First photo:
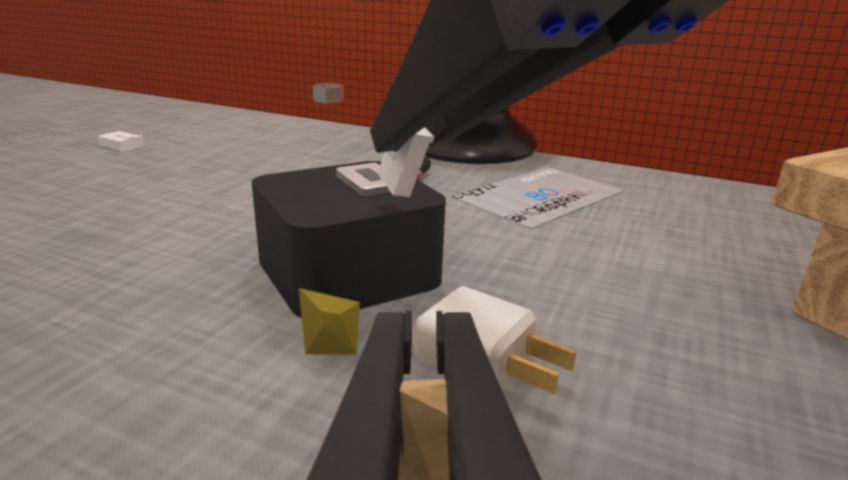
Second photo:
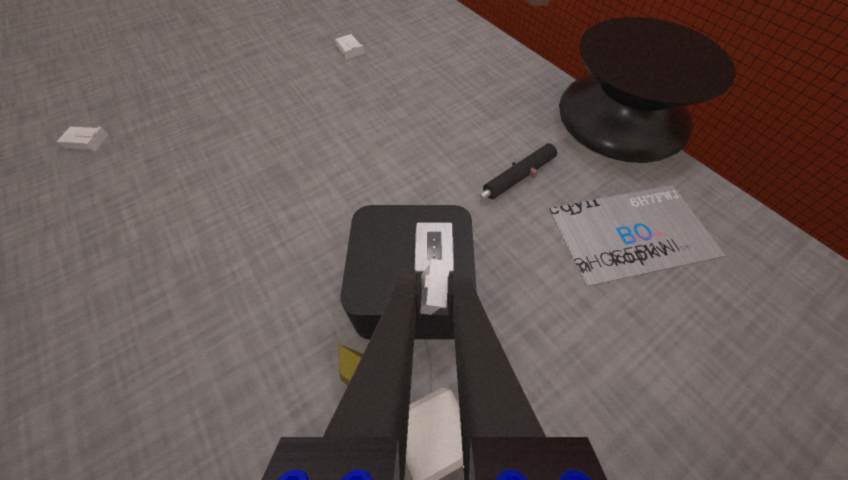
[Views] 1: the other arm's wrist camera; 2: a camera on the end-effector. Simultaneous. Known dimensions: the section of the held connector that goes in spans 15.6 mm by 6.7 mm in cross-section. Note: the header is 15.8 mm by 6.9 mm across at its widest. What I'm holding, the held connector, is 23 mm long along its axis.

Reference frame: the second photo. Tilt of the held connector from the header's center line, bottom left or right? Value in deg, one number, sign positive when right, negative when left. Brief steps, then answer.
Bottom at [425, 295]
20 mm back along its center line: [436, 284]
If it were straight, that would be at [424, 273]
The difference has a component of 11.7 px right
At about 2.69 px/mm, that's 11.7 / 2.69 = 4.3 mm
Its top leans asin(4.3 / 20) = 12° that way, so its bottom points left
Answer: -12
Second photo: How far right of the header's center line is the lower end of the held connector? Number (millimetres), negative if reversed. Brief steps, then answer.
Bottom at [425, 295], header at [434, 245]
Gap along the axis ≈ 4.6 mm
Pushed straight in, it lands at [425, 299]
Its miss has a component of 9.5 px left
Scale that way ≈ 2.23 px/mm
Offset = 9.5 / 2.23 = 4.3 mm
Answer: -4.3
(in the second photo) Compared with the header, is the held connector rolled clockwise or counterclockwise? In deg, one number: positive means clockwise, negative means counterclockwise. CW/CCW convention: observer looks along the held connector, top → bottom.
4
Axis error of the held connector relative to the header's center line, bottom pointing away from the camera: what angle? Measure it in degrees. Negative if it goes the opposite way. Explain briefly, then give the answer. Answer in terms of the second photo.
Bottom at [425, 295]
20 mm back along its center line: [436, 284]
If it were straight, that would be at [424, 273]
The difference has a component of 10.1 px toward the camera
At about 2.45 px/mm, that's 10.1 / 2.45 = 4.1 mm
Its top leans asin(4.1 / 20) = 12° that way, so its bottom points away from the camera
Answer: 12
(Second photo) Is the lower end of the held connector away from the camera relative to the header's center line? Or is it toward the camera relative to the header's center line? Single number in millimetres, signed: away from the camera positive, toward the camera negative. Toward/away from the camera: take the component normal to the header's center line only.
-26.7
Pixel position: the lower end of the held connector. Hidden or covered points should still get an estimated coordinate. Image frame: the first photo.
[393, 185]
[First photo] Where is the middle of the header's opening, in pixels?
[369, 174]
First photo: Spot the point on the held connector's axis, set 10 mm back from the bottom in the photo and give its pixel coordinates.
[402, 159]
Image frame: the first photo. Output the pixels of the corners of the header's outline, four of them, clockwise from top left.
[353, 169], [369, 167], [387, 179], [370, 181]
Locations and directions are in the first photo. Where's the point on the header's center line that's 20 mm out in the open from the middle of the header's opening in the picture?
[369, 123]
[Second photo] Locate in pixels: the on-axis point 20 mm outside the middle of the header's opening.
[434, 221]
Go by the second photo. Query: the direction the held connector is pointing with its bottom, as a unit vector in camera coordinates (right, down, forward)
[-0.22, 0.36, 0.91]
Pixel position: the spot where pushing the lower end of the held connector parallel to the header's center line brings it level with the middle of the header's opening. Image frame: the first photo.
[393, 197]
